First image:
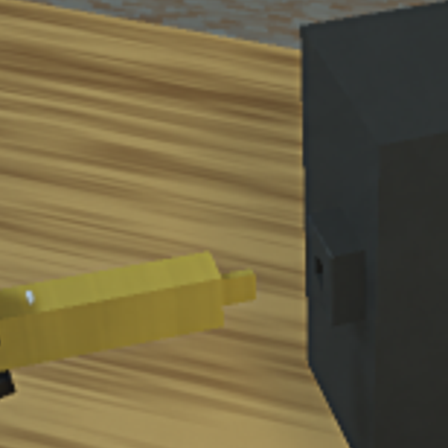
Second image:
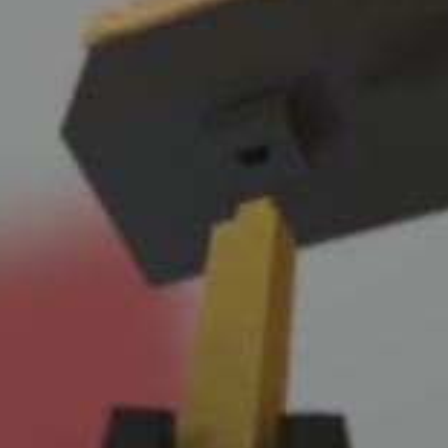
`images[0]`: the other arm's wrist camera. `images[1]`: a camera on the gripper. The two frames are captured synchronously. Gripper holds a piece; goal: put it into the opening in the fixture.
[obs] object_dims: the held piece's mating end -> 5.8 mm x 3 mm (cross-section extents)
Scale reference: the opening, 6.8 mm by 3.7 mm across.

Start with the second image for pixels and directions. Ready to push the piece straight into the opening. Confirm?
Not yet. Roll the piece 2.3° clockwise, as seen from its back end. Shift the piece 1.3 mm to the left and 1.3 mm toward the viewer. Then guide it straight in.
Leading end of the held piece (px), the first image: (253, 282)
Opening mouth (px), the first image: (318, 270)
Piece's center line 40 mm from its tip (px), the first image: (28, 325)
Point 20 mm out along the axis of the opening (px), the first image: (212, 295)
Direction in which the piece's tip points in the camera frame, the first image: [0.93, -0.20, 0.32]
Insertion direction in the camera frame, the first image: [0.93, -0.23, 0.30]
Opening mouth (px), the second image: (254, 156)
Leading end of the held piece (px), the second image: (258, 207)
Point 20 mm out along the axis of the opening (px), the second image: (247, 233)
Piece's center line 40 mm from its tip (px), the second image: (235, 409)
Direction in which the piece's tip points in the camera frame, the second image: [0.11, -0.51, 0.85]
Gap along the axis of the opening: 11.9 mm
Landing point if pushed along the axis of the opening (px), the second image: (262, 162)
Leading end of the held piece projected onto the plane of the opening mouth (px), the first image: (315, 268)
